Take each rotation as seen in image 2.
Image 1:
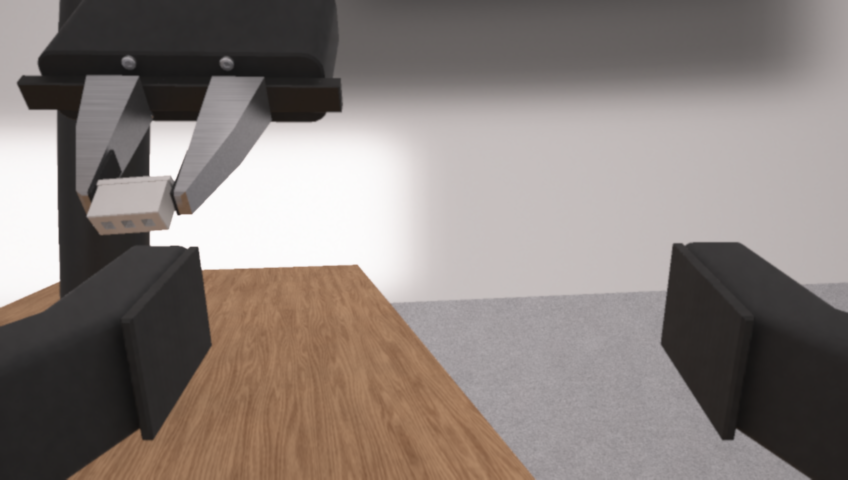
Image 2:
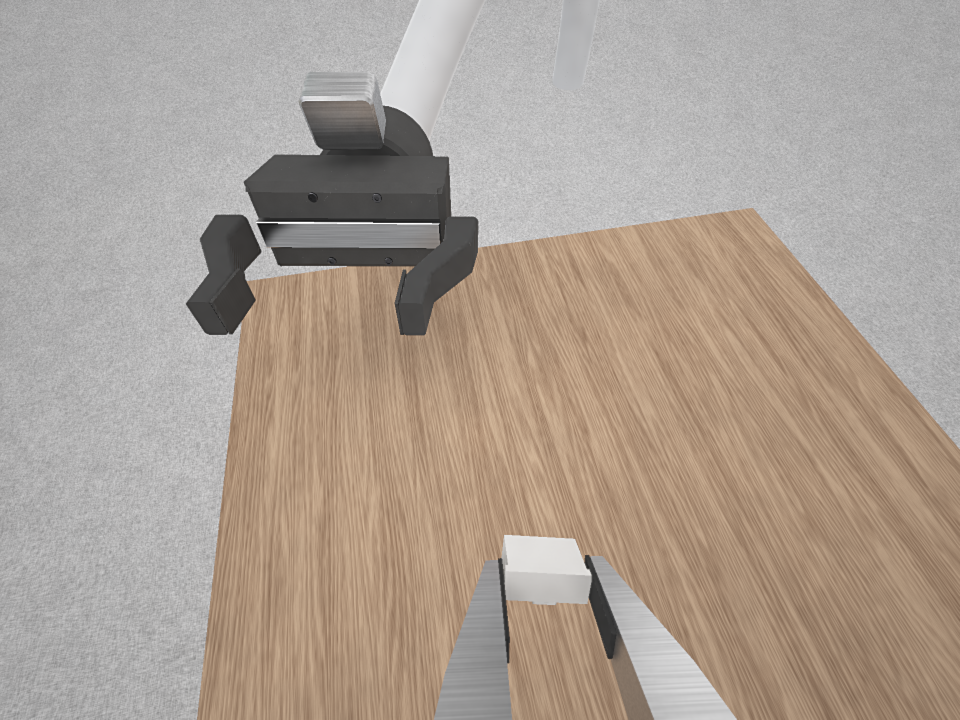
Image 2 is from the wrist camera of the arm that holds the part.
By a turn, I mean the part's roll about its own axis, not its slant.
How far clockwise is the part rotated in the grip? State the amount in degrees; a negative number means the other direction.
6

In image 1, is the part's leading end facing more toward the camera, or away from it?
Toward
